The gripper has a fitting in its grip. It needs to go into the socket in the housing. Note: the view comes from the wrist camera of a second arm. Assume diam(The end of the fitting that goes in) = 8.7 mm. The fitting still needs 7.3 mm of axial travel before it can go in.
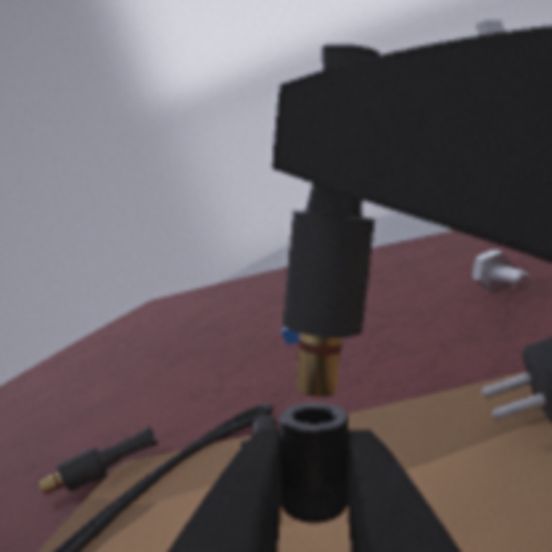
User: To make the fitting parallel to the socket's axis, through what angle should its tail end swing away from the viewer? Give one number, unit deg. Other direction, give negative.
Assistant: -1
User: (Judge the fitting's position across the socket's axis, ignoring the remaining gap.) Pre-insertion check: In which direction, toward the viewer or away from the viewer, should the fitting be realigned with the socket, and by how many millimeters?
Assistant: Away from the viewer, 3.7 mm
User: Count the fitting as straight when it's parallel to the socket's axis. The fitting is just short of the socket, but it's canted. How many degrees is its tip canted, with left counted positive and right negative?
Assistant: +5°
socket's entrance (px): x=314, y=415
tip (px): x=315, y=390
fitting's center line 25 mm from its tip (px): x=328, y=273
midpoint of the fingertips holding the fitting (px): x=313, y=132
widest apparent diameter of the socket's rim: 42 px
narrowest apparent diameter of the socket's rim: 17 px
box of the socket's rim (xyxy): [293, 407, 335, 423]
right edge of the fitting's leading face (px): x=335, y=392
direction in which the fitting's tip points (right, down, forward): [-0.10, 0.95, 0.29]
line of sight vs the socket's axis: 67°
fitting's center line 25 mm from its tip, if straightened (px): x=316, y=273
